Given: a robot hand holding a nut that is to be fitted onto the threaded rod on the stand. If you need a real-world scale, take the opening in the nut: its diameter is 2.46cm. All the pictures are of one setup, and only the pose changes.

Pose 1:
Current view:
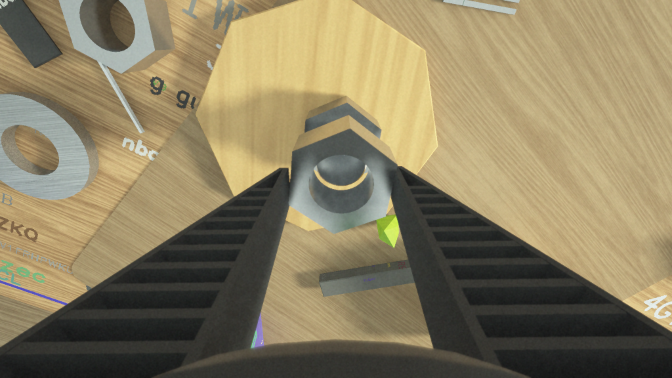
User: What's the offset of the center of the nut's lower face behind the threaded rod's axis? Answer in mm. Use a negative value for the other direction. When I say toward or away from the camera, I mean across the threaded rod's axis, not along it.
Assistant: -0.1
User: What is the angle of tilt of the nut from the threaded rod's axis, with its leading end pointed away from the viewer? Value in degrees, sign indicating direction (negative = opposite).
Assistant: 0
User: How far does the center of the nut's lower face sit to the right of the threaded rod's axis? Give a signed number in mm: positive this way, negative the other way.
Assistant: 0.1
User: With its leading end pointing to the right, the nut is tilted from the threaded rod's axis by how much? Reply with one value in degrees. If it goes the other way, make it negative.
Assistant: 0
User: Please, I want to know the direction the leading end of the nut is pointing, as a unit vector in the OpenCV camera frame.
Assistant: [0.00, -0.43, 0.90]

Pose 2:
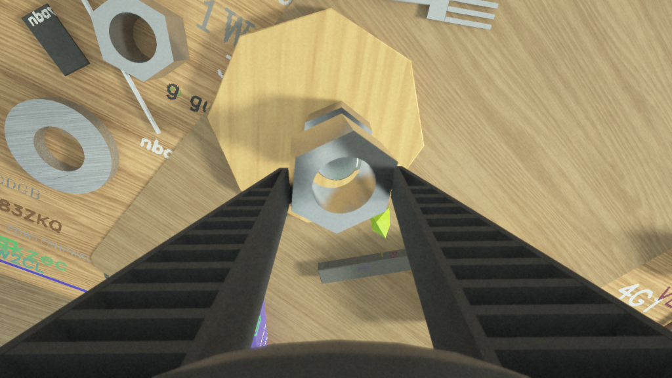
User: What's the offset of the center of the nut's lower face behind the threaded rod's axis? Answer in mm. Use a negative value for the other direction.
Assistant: -7.3
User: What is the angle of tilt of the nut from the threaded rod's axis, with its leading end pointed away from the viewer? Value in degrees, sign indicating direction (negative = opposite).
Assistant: -4
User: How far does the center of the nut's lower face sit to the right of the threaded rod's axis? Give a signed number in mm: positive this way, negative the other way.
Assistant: -0.7
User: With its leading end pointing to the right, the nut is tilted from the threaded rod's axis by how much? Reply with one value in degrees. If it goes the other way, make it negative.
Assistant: -12
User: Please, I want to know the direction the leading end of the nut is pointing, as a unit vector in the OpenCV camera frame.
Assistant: [-0.21, -0.48, 0.85]

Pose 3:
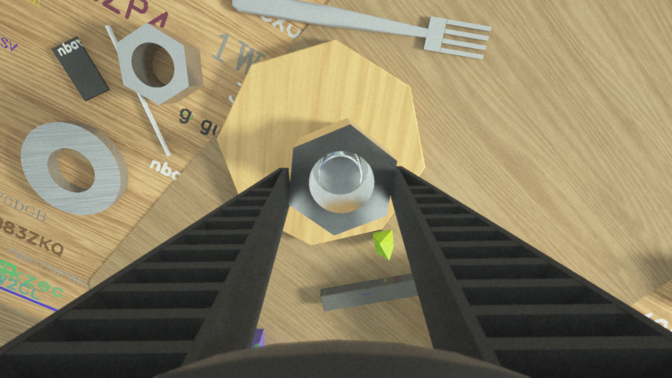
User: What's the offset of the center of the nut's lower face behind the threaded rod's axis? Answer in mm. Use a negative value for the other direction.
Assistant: -11.2
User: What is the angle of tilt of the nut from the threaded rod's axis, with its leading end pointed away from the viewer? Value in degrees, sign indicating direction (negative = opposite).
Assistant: 0
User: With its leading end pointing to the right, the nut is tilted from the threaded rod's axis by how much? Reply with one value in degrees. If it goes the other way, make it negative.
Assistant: -2
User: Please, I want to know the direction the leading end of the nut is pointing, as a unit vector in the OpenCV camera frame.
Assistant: [-0.02, -0.31, 0.95]

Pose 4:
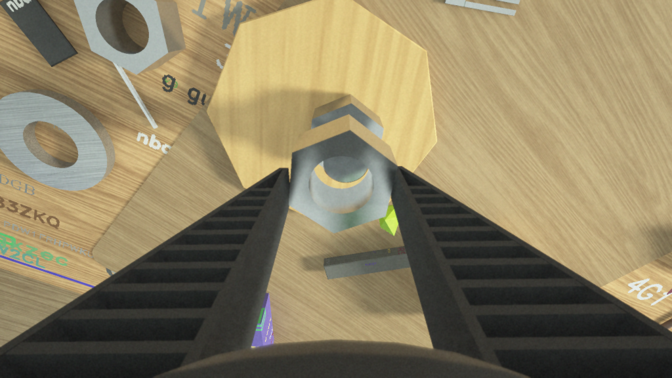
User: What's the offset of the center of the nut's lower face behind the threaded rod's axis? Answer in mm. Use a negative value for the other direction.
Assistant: -4.9
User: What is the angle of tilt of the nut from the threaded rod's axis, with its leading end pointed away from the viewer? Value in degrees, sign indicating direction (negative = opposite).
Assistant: 2
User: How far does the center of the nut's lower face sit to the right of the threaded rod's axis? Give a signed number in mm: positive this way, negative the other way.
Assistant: -2.1
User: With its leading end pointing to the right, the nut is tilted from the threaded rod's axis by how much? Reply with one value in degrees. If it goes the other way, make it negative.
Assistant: 0
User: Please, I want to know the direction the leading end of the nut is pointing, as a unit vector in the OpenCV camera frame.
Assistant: [0.00, -0.46, 0.89]

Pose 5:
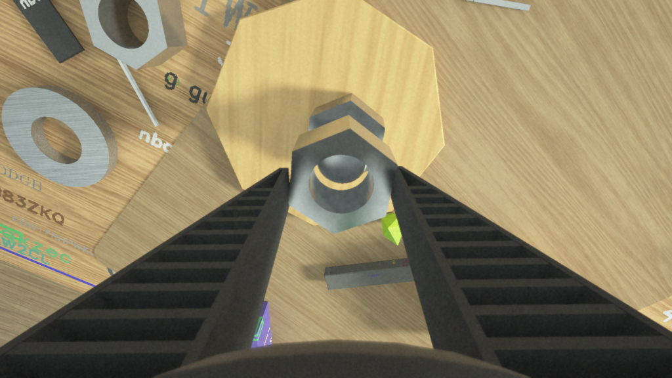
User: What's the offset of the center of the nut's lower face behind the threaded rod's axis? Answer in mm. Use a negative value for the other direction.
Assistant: 0.1
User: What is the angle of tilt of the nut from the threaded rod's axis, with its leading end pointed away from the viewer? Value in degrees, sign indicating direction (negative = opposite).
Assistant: 2
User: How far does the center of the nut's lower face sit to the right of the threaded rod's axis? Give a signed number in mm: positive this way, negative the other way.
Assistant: 0.1
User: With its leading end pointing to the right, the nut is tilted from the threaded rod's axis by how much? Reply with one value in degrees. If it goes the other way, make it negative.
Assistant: -3
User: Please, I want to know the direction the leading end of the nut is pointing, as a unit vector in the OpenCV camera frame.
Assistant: [0.00, -0.43, 0.90]

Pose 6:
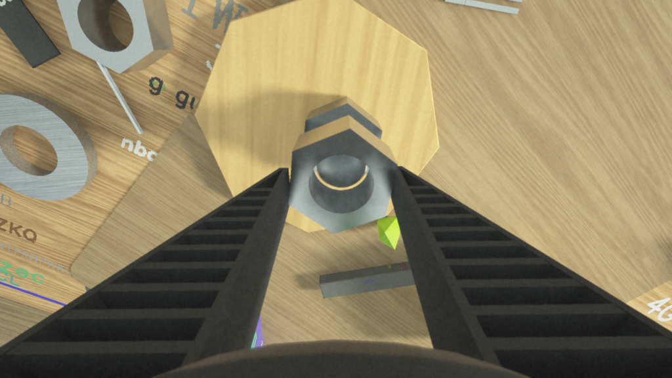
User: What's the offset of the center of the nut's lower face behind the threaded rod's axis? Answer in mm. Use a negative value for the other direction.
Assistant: 0.0
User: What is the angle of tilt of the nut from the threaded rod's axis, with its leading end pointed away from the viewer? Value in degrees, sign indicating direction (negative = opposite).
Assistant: 0
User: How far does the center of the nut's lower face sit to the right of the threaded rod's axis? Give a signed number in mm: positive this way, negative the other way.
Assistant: 0.0
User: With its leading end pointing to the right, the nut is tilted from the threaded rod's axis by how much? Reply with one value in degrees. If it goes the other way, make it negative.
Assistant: 0
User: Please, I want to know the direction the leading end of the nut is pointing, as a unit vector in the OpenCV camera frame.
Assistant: [0.00, -0.43, 0.90]

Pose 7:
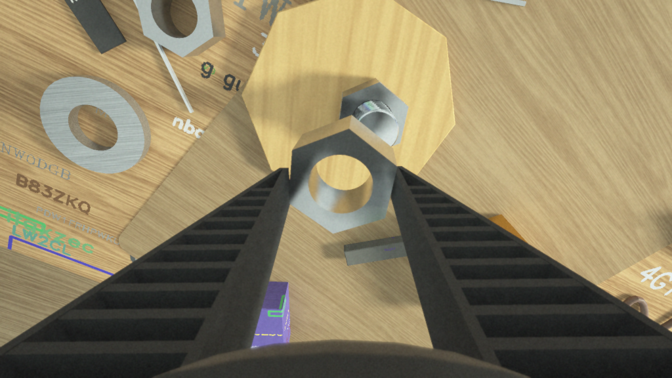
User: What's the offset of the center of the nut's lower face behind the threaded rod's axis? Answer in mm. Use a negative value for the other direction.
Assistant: 2.2
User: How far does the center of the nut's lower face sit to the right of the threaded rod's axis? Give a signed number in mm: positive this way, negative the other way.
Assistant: -18.0
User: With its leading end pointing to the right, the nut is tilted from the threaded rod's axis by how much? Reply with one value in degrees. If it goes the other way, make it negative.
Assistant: 4
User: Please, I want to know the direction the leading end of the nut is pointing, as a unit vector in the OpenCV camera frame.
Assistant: [0.08, -0.43, 0.90]

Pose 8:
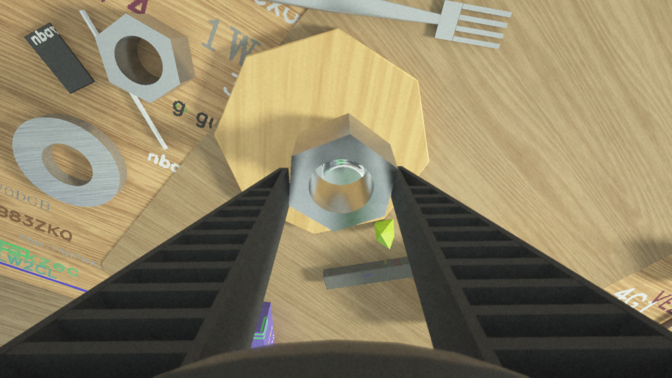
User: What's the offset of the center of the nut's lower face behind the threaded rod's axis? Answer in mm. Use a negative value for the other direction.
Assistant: -22.0
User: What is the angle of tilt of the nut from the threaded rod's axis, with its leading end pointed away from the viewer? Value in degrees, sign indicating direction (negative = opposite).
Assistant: -5
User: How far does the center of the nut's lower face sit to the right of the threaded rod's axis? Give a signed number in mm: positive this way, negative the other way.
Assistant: -1.0
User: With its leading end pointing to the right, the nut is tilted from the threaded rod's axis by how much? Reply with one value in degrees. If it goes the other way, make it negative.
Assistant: 0
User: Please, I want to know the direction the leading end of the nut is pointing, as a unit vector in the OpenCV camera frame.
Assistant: [0.00, -0.54, 0.84]
